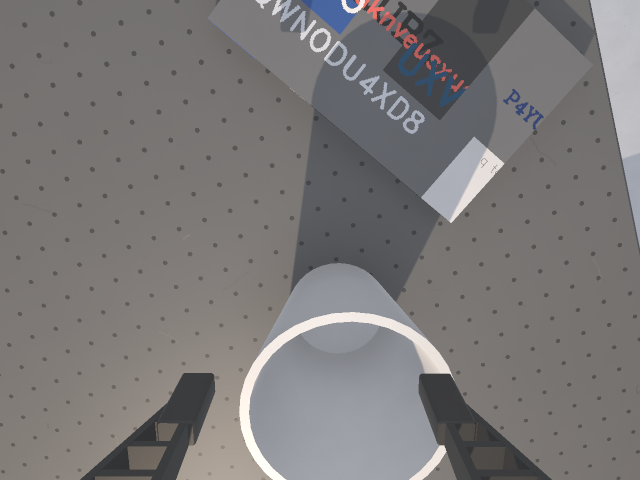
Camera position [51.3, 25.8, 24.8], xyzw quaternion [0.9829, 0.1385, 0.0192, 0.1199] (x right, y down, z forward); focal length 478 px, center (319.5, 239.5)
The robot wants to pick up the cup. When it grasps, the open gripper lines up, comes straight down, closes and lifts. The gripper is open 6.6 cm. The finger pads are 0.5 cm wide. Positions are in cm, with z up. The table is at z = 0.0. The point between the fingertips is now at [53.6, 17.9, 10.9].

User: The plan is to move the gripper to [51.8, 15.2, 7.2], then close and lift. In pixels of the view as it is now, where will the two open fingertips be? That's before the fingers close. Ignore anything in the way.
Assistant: [177, 382] and [338, 382]

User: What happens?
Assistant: It's held firmly, and lifts cleanly.
